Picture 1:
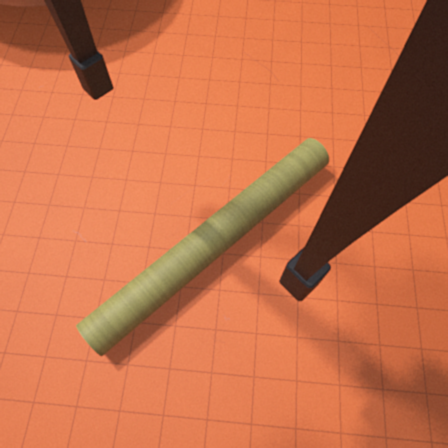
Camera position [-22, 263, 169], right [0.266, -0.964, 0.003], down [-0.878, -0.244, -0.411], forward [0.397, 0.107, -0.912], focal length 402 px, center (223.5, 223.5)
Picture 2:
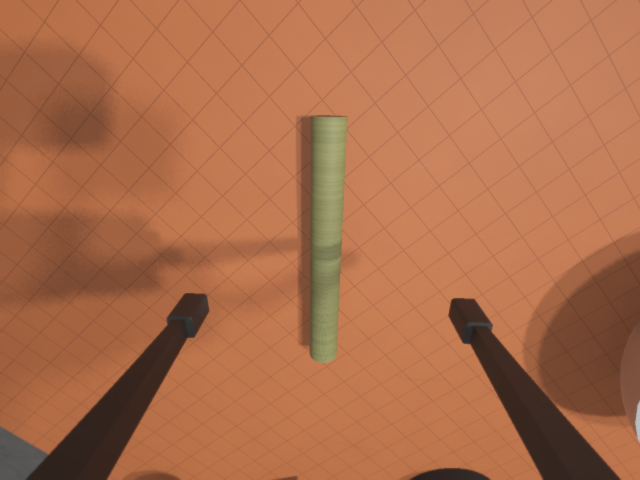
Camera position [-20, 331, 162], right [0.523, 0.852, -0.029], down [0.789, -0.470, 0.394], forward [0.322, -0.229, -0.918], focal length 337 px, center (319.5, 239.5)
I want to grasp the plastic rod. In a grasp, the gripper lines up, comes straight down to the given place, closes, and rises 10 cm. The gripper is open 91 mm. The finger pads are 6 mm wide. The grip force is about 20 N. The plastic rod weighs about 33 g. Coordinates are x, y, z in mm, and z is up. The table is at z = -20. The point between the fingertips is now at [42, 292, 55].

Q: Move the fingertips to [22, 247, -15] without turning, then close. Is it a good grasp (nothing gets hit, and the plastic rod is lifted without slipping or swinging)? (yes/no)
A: no

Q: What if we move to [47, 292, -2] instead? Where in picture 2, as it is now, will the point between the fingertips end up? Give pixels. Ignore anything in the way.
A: [333, 250]

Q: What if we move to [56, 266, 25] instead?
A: [296, 314]

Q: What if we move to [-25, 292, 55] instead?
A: [218, 150]

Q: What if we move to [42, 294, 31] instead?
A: [332, 271]
